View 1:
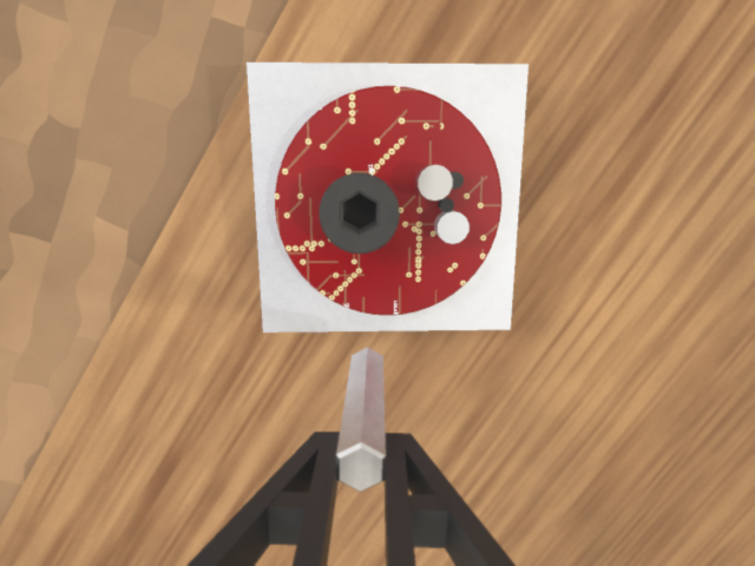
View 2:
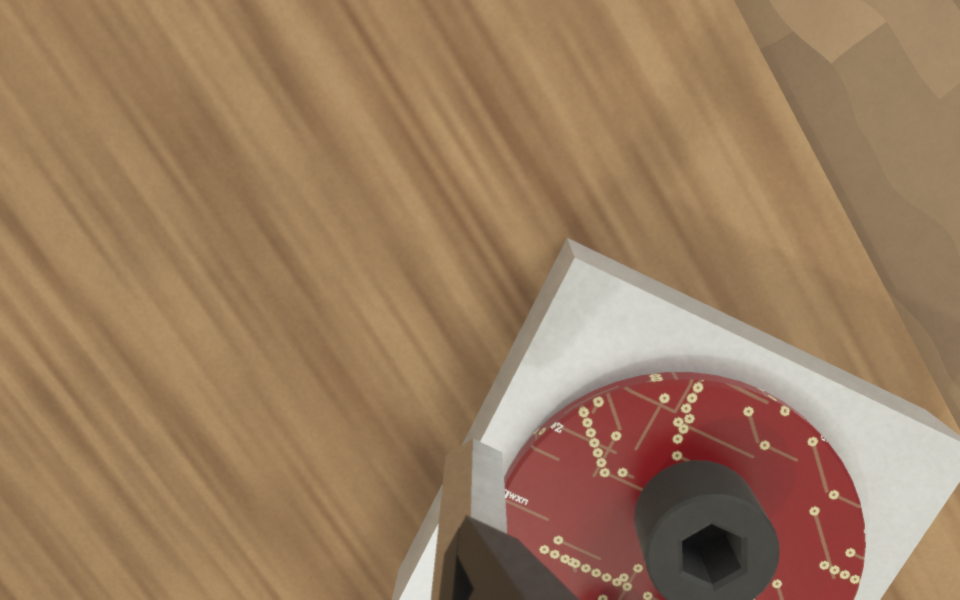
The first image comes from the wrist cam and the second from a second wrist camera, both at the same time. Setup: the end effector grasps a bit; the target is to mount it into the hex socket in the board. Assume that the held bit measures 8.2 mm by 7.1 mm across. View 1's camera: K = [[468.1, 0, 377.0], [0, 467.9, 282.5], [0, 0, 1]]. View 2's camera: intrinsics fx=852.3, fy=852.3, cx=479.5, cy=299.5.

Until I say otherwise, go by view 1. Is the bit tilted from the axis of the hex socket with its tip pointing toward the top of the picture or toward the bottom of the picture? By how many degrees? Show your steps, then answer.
Tip at (367, 363)
30 mm back along its center line: (363, 432)
If it were straight, that would be at (369, 435)
The difference has a component of 3.0 px toward the top of the picture
At about 5.4 px/mm, that's 3.0 / 5.4 = 0.6 mm
Its back end leans asin(0.6 / 30) = 1° that way, so its tip points toward the bottom of the picture
=> 1° down
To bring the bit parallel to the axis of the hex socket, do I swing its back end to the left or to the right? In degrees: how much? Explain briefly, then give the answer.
Tip at (367, 363)
30 mm back along its center line: (363, 432)
If it were straight, that would be at (369, 435)
The difference has a component of 6.6 px to the left
At about 6.02 px/mm, that's 6.6 / 6.02 = 1.1 mm
Its back end leans asin(1.1 / 30) = 2° that way, so its tip points to the right
=> 2° right
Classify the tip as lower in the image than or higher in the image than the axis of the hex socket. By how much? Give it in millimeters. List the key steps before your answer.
Tip at (367, 363), hex socket at (359, 214)
Gap along the axis ≈ 2.1 mm
Pushed straight in, it lands at (367, 359)
Its miss has a component of 145.5 px toward the bottom of the picture
Scale that way ≈ 4.32 px/mm
Offset = 145.5 / 4.32 = 33.7 mm
=> 33.7 mm lower
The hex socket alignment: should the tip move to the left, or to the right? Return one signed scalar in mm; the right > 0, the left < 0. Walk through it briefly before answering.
Tip at (367, 363), hex socket at (359, 214)
Gap along the axis ≈ 2.1 mm
Pushed straight in, it lands at (367, 359)
Its miss has a component of 6.8 px to the right
Scale that way ≈ 4.45 px/mm
Offset = 6.8 / 4.45 = 1.5 mm
=> -1.5
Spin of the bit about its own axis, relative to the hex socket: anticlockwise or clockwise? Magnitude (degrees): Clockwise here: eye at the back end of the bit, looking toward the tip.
1° clockwise
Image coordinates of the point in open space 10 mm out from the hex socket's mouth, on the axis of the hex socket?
(359, 218)
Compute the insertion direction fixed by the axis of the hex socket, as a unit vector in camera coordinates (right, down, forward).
[-0.03, -0.23, 0.97]
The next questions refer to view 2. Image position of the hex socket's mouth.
(712, 556)
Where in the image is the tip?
(475, 467)
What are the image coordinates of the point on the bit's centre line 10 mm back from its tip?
(474, 502)
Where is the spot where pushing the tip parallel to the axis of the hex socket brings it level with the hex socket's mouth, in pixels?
(475, 460)
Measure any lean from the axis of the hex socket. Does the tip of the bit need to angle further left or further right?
Further right
